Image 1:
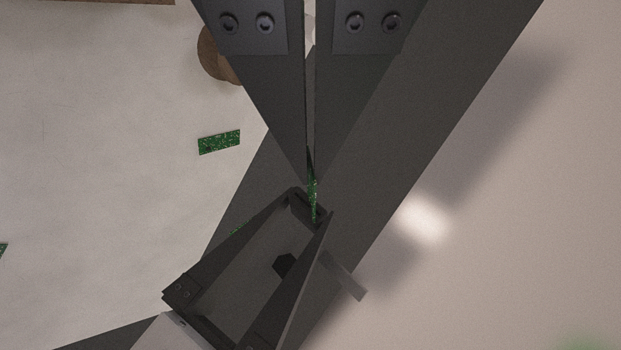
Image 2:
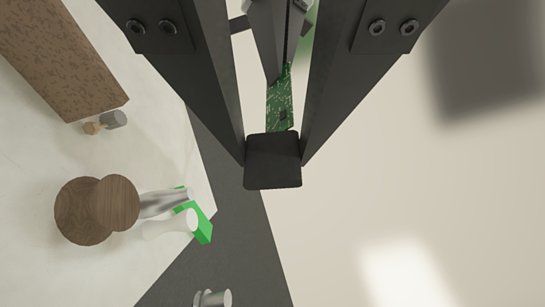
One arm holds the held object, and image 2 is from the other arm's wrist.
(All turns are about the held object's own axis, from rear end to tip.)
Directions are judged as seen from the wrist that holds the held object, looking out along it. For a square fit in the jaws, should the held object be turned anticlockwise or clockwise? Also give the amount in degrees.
Clockwise, 10 degrees

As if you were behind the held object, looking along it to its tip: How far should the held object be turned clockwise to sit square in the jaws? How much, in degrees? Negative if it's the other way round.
10

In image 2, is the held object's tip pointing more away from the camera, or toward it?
Toward
